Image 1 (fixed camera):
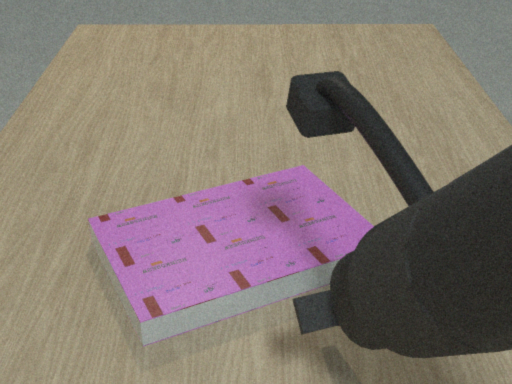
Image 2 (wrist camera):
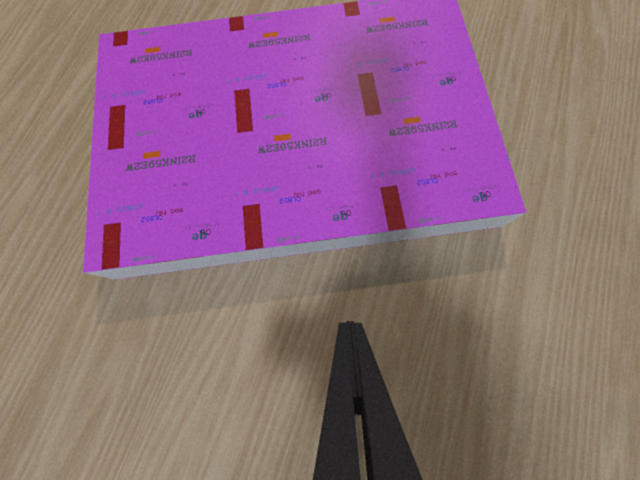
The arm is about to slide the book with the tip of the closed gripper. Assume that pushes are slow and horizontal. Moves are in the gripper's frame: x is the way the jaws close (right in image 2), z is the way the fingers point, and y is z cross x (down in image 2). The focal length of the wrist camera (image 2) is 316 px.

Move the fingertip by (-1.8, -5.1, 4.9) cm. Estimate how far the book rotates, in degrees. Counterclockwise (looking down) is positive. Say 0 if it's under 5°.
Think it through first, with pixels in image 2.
The push goes from (349, 329) to (311, 191).
In image 2, it goes mostly up.
The center of mass is at (292, 127). Projected to the push's height, it's at (291, 122).
The push's line passes through the center of mass.
Pushing up, through the center of mass, slides it with almost no turn.
Answer: 0

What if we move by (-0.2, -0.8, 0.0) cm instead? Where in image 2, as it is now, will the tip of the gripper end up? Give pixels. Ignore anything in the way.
(346, 317)

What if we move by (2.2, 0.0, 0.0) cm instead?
(397, 329)

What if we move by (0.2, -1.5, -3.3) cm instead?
(362, 366)

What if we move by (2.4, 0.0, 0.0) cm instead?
(400, 329)

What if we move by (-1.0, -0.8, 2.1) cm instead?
(328, 289)
